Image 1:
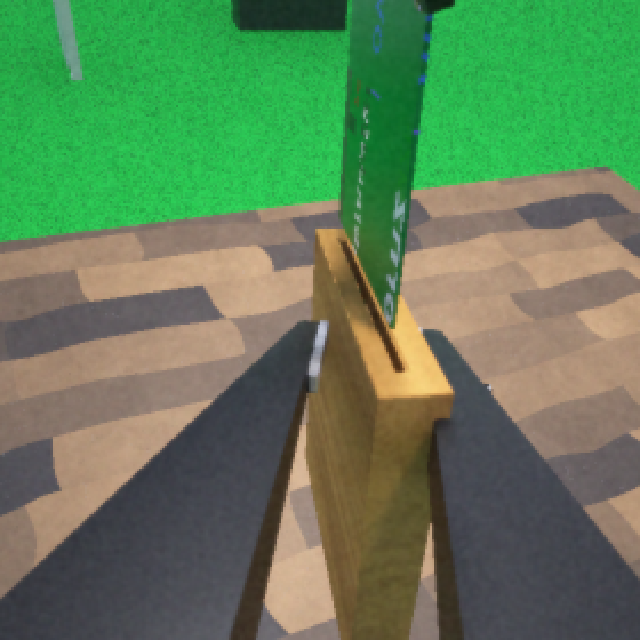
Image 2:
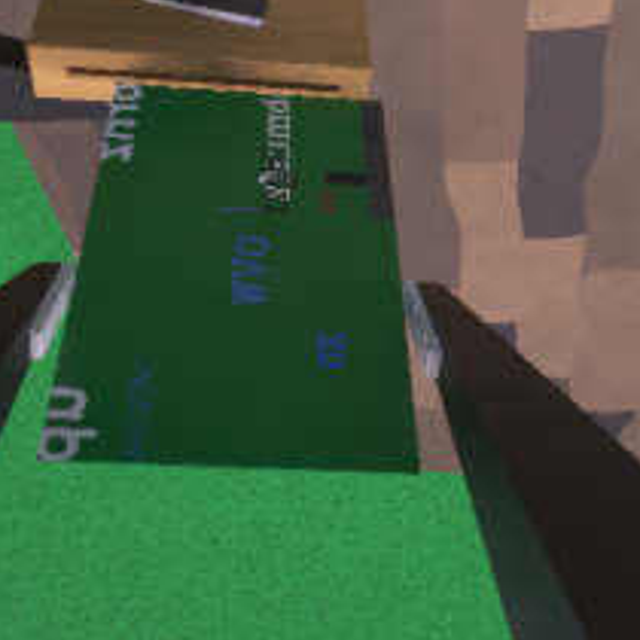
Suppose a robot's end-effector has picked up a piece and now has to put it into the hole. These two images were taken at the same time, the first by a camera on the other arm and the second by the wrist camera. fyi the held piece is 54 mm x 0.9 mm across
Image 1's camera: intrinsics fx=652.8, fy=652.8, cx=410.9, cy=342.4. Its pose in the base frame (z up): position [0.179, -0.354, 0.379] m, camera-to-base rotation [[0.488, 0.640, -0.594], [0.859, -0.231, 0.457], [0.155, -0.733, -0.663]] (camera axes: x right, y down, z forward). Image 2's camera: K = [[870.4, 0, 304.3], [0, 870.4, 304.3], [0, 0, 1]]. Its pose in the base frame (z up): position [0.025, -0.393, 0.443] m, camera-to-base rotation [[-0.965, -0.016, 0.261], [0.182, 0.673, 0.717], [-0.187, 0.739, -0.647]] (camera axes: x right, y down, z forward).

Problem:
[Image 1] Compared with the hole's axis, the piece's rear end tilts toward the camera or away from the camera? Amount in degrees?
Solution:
0 degrees

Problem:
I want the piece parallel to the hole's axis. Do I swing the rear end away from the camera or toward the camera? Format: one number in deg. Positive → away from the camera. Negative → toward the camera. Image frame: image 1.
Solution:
0

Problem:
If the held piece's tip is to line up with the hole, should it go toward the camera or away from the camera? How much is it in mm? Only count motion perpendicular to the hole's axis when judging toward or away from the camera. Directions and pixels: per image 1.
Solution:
9.6 mm toward

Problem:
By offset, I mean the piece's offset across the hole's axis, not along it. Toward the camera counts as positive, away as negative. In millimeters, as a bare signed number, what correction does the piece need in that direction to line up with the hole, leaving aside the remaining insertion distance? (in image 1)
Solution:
9.6

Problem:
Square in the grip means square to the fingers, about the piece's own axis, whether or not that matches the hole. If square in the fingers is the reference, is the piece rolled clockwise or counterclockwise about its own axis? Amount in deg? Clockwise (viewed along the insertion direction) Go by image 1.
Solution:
0 degrees

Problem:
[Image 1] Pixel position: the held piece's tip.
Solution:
(362, 264)

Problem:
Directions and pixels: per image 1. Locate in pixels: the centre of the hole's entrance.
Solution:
(367, 293)

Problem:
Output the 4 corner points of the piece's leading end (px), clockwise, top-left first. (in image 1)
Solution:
(339, 219), (343, 219), (393, 325), (388, 326)

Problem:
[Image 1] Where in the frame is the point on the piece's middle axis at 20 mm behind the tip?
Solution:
(370, 170)

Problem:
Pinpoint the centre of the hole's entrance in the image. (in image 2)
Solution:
(203, 81)

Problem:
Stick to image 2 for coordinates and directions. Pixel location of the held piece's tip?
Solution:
(250, 92)

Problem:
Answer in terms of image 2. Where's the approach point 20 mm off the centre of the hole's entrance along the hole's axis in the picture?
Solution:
(196, 145)

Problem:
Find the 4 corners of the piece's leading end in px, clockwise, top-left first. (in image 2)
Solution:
(123, 82), (375, 99), (375, 103), (123, 86)

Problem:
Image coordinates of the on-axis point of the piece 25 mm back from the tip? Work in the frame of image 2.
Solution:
(246, 176)

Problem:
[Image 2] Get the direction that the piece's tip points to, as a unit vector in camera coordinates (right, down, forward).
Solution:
[-0.01, -0.77, 0.64]

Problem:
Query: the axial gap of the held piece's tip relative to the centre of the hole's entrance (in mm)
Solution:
1.6

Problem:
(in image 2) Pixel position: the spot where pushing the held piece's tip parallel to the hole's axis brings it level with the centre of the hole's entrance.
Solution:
(251, 88)

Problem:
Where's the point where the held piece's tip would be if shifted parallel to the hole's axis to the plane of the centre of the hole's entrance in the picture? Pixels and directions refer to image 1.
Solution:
(361, 271)
